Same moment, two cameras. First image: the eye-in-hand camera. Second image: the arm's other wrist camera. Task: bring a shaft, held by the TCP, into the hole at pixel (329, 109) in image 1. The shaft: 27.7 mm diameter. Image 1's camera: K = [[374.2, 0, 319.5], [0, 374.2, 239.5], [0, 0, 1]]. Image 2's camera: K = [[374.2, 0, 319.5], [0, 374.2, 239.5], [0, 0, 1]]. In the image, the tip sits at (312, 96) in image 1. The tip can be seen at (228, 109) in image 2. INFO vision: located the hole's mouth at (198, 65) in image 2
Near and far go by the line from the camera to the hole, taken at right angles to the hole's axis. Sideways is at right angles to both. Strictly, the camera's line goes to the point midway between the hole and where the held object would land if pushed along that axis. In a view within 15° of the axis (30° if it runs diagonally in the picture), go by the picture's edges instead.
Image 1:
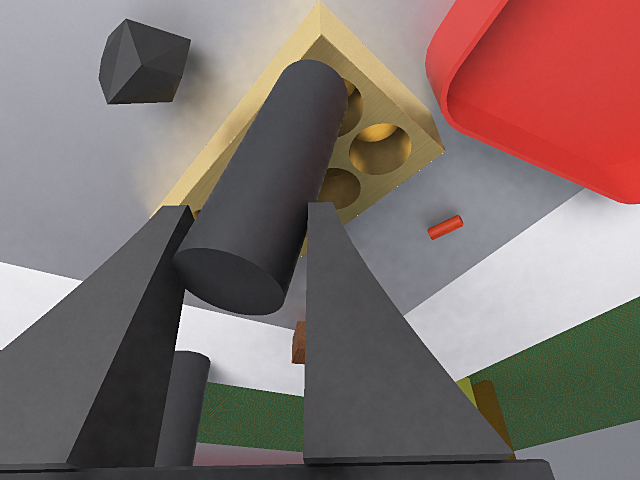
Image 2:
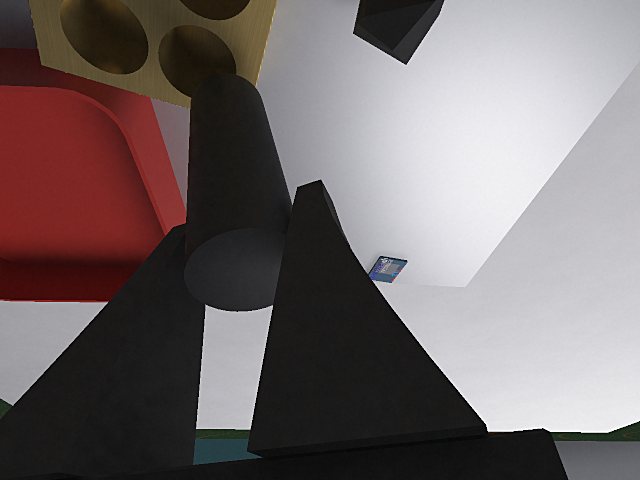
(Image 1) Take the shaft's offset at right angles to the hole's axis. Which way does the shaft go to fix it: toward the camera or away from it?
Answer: Away from the camera, 14.2 mm.
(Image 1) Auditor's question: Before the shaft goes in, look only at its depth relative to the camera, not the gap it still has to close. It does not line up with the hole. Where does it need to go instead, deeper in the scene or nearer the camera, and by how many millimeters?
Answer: Deeper in the scene, 14.2 mm
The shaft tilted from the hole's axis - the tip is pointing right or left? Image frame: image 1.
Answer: right
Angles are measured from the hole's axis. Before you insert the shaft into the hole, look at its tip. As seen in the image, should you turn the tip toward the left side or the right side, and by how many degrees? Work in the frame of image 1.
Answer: The left side, 13 degrees
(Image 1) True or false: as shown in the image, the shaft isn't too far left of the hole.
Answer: False
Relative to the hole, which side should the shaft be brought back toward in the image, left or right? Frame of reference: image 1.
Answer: Right
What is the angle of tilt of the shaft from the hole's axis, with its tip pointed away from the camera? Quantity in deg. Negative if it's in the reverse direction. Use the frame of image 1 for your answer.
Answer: -1
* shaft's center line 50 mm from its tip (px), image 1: (273, 183)
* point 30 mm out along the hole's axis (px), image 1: (331, 151)
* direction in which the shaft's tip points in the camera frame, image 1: [0.22, -0.75, 0.62]
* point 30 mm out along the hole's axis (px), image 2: (181, 106)
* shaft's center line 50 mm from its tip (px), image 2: (237, 183)
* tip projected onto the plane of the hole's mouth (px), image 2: (233, 90)
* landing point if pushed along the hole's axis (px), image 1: (312, 77)
